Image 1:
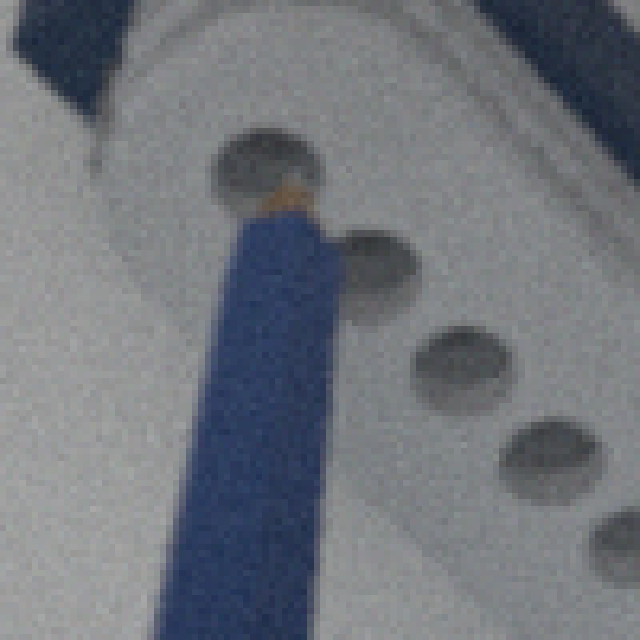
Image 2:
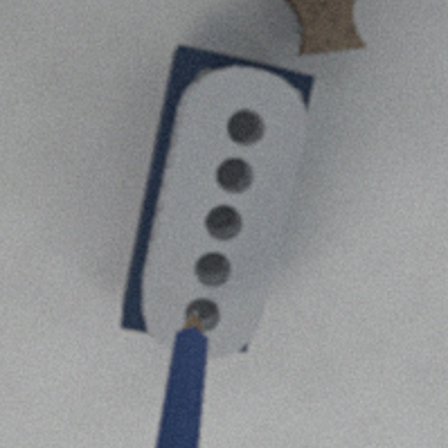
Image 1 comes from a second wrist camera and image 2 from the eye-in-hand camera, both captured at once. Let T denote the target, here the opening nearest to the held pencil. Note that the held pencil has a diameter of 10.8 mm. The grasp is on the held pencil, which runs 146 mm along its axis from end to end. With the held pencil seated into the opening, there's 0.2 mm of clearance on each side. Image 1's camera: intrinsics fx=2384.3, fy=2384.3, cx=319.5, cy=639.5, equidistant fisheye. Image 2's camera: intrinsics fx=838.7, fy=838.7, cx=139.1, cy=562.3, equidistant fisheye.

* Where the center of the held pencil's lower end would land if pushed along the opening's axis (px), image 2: (194, 310)
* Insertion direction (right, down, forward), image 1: [0.01, -0.63, 0.77]
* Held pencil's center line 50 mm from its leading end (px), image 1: (265, 387)
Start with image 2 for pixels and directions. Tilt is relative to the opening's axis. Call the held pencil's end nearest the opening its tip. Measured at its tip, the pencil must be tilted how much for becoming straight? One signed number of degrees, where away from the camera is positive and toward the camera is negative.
+5°
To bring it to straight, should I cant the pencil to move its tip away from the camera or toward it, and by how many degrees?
Tip away from the camera, 5°
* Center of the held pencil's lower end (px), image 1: (295, 176)
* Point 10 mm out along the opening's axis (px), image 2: (204, 324)
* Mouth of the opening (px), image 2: (202, 315)
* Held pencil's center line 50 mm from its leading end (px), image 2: (184, 386)
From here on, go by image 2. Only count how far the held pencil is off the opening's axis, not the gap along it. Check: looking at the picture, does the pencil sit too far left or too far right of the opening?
Too far left
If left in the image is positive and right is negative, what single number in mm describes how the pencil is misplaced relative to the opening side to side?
+2 mm
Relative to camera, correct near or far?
Far
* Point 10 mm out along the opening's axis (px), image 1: (265, 229)
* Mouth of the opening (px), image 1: (267, 178)
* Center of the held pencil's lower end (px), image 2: (194, 311)
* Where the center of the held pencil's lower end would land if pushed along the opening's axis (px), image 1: (295, 169)
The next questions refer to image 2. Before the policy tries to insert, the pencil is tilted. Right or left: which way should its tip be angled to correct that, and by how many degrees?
Left, 8 degrees
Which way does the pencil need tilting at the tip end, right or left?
Left
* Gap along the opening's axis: 2 mm
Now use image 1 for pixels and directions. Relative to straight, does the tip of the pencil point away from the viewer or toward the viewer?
away
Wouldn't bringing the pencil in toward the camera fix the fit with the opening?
No
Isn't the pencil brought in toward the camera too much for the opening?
Yes
